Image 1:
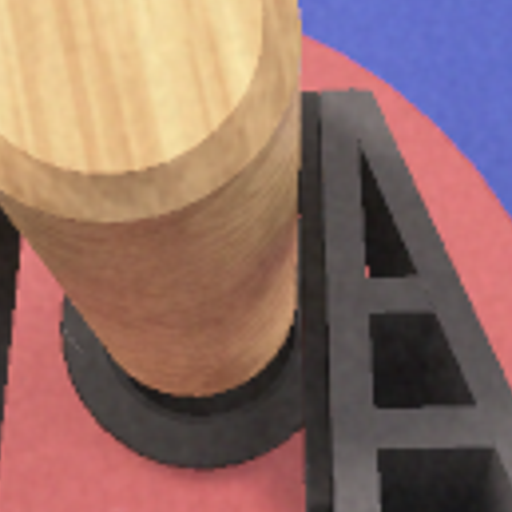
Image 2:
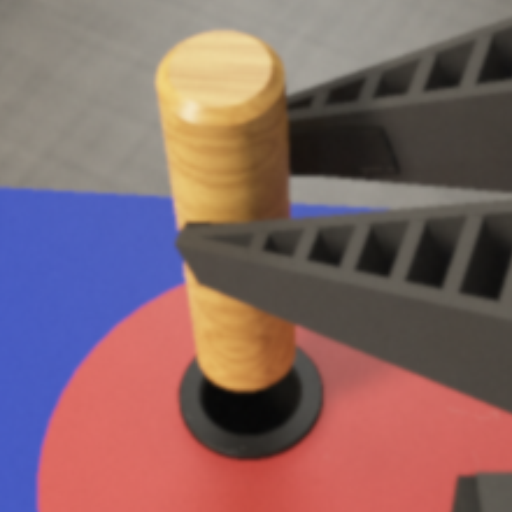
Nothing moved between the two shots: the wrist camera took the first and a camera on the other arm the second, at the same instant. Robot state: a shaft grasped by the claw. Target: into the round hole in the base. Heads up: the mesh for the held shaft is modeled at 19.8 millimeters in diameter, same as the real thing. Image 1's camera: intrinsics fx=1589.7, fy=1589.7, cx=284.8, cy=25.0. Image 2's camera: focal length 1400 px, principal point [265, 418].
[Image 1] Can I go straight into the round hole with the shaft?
Yes. It's lined up and straight, so slide it straight in.
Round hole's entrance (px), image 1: [203, 319]
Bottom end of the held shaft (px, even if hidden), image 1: [195, 295]
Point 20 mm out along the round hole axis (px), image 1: [192, 284]
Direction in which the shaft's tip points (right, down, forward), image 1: [0.00, 0.34, 0.94]
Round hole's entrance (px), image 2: [250, 391]
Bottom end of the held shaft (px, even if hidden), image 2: [247, 353]
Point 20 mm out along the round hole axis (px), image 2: [245, 338]
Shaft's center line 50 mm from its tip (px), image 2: [231, 190]
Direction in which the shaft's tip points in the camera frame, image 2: [0.04, 0.51, 0.86]
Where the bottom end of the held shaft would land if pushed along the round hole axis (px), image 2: [250, 391]
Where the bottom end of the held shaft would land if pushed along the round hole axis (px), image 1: [203, 319]
